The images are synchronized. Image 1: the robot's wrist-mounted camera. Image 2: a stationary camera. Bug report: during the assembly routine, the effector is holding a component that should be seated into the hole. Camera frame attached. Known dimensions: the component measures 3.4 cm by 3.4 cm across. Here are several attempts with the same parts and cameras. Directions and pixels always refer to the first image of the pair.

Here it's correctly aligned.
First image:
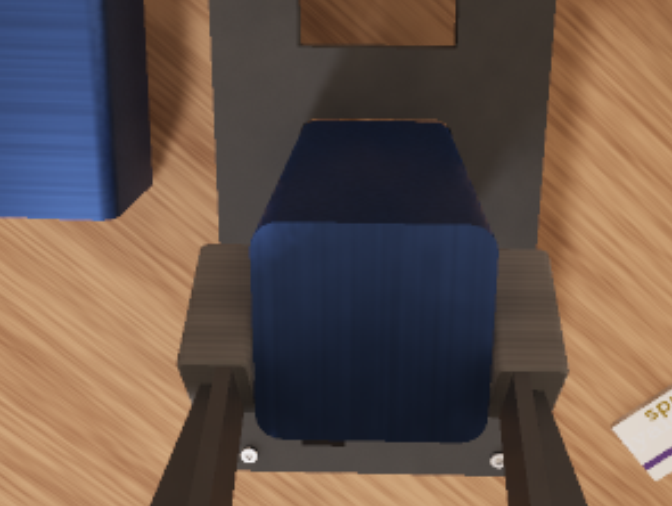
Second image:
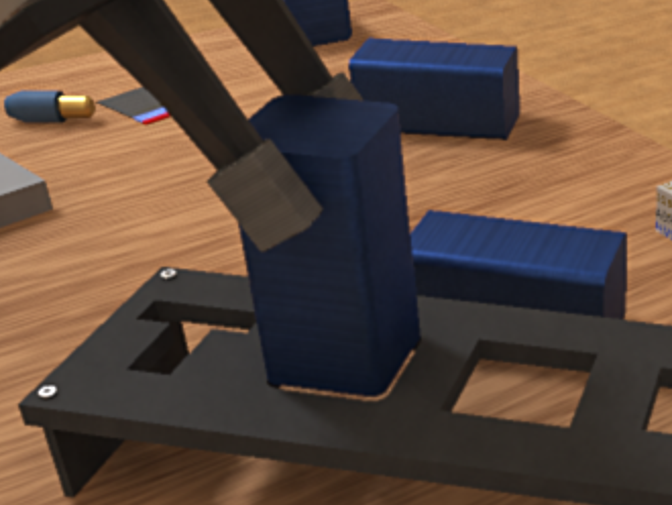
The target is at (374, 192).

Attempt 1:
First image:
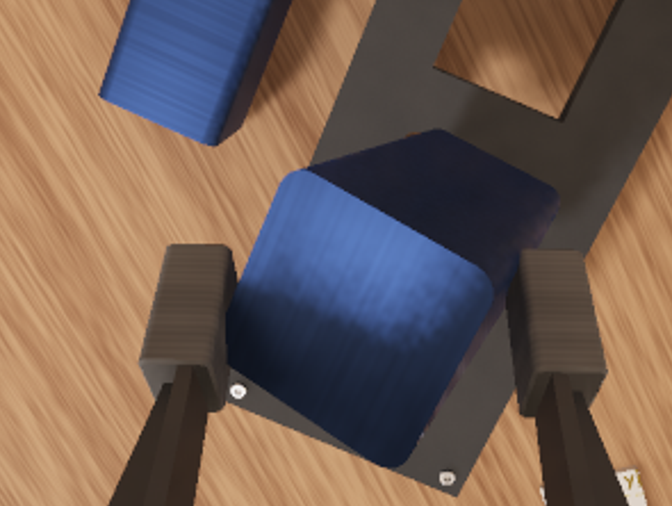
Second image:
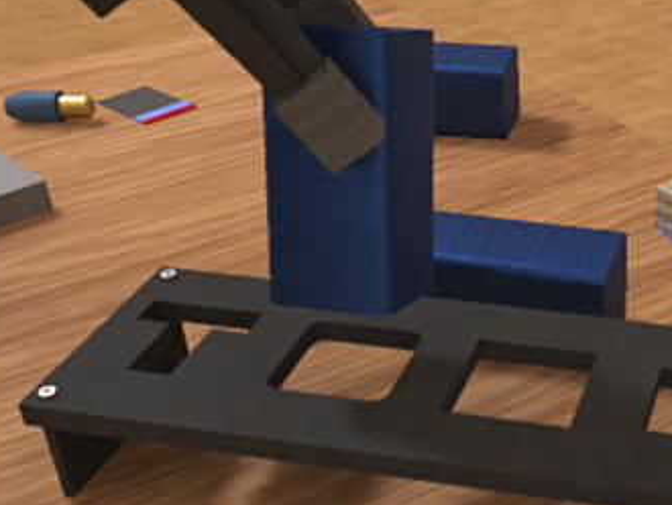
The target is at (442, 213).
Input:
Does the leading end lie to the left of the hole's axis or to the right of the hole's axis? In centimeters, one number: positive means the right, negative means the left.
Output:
+0.47
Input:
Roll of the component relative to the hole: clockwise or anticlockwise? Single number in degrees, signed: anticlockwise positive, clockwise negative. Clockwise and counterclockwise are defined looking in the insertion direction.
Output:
-1
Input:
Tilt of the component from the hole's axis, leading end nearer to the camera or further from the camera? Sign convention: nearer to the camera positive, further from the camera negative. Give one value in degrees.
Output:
-7

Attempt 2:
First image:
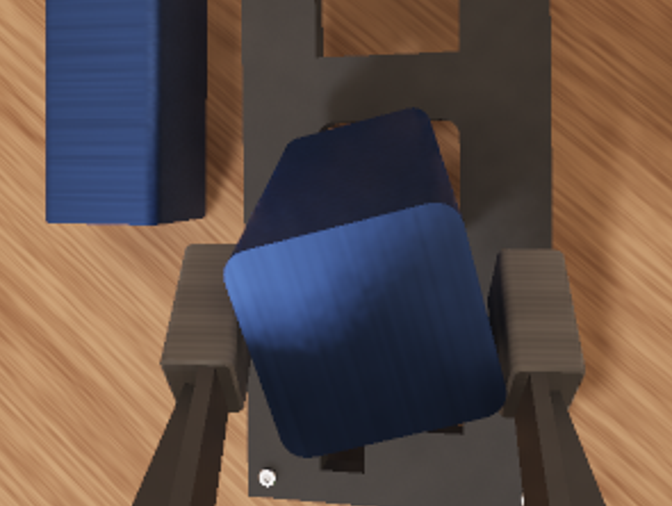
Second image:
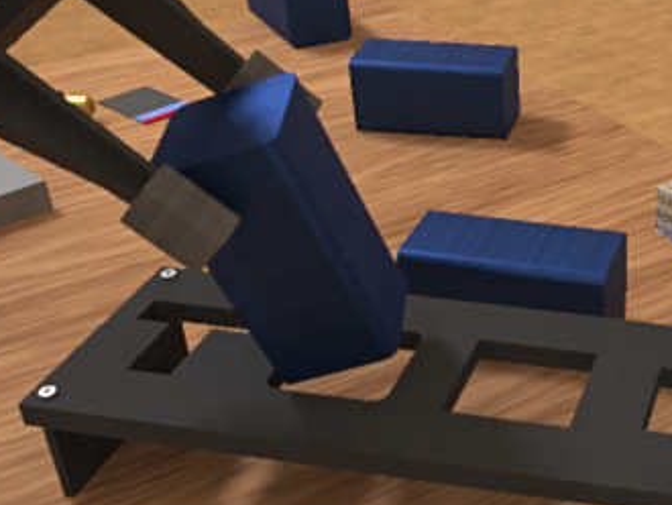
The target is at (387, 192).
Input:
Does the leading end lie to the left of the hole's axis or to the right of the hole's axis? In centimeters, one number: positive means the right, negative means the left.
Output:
-0.21
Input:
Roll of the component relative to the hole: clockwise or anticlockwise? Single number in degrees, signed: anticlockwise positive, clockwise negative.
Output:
+13
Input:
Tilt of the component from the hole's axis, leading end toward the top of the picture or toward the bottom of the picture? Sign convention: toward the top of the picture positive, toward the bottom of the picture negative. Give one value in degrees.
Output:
+15

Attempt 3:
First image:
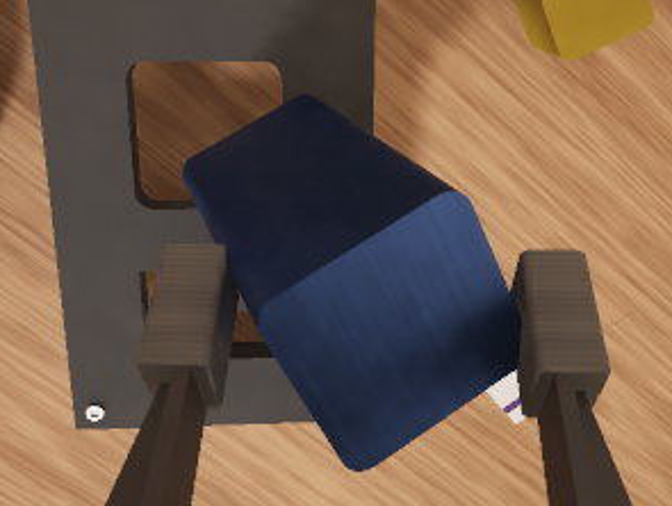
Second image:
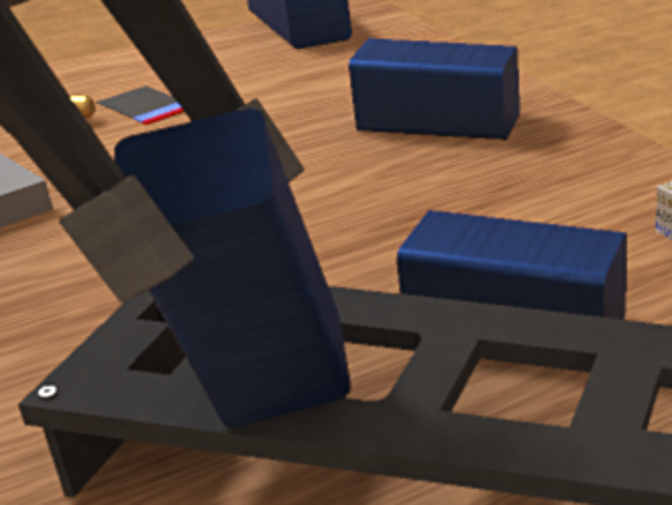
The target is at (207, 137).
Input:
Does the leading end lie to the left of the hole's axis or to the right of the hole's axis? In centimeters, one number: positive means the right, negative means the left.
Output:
+1.92
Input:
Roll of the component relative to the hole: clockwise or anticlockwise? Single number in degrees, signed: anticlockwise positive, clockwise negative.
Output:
+27

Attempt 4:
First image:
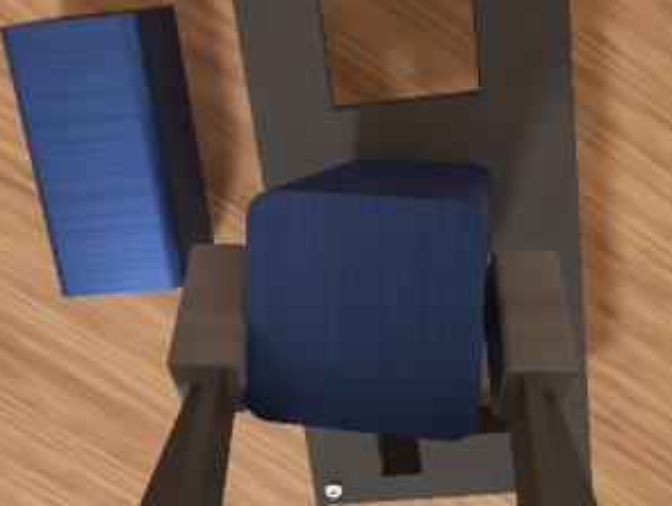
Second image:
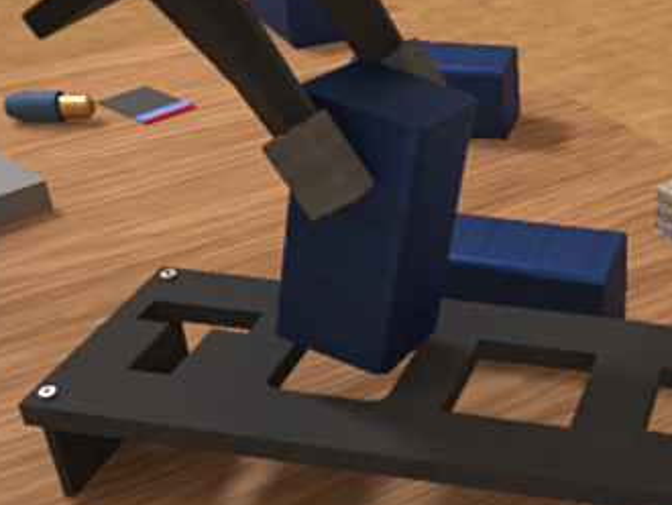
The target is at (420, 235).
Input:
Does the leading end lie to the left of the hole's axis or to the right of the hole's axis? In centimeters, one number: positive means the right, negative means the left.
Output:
-0.14
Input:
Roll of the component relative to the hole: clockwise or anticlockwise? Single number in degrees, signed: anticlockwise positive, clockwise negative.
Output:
-8
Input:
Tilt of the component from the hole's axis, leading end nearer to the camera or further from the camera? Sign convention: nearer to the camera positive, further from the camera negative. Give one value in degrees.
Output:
-11
